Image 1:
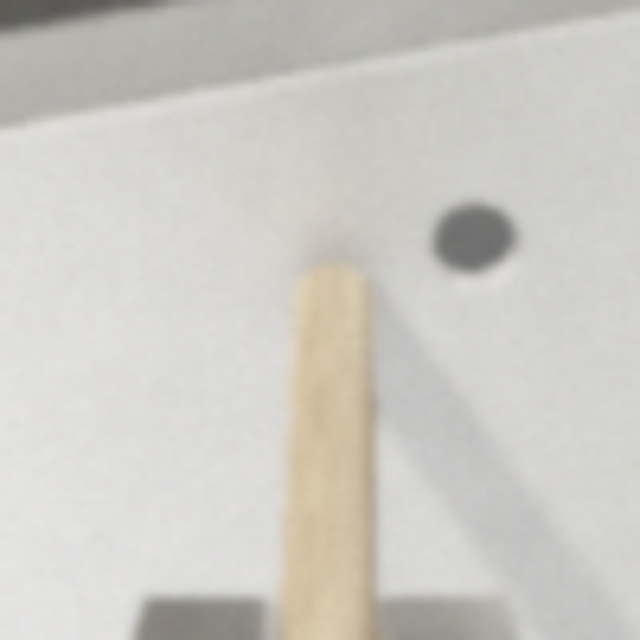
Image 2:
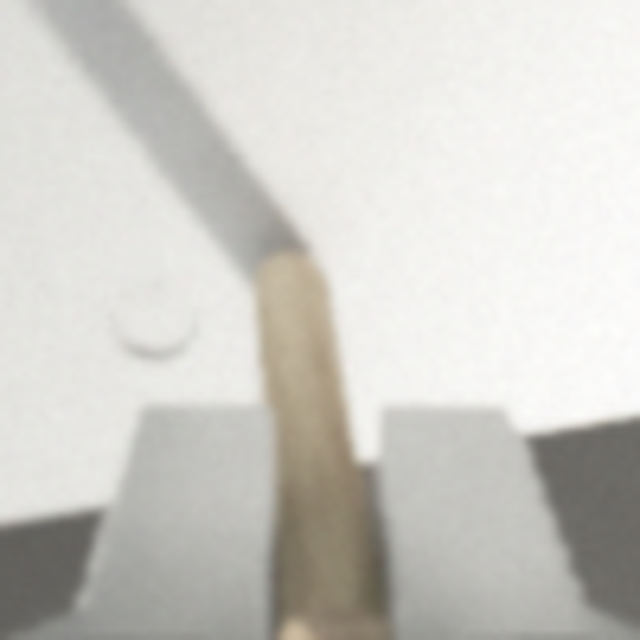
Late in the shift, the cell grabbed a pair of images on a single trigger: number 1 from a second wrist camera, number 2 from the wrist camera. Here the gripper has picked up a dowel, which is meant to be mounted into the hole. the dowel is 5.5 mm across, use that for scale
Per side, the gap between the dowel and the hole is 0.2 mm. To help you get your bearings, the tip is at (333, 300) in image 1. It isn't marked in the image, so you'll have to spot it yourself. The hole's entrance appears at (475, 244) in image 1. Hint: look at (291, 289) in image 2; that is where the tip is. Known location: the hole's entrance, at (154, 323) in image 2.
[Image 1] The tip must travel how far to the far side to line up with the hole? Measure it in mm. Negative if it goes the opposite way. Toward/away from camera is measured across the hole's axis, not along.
-1.9

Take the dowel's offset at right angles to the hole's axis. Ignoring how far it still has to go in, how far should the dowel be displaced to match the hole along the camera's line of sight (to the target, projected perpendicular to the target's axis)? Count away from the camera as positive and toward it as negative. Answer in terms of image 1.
-1.9 mm

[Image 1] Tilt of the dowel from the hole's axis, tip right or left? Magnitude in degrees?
right, 2.5°

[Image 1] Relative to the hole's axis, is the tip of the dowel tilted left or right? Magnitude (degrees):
right, 2.5°

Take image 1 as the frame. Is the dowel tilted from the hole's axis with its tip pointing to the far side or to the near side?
near side

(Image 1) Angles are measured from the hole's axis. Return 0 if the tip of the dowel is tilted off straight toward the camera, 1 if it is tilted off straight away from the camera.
0
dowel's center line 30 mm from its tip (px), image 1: (329, 537)
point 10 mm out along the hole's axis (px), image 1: (486, 296)
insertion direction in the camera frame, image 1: [0.00, -0.33, 0.94]
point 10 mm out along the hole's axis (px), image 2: (148, 387)
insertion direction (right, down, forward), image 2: [0.00, -0.33, 0.94]
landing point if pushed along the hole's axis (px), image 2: (291, 279)
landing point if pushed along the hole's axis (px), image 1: (332, 291)
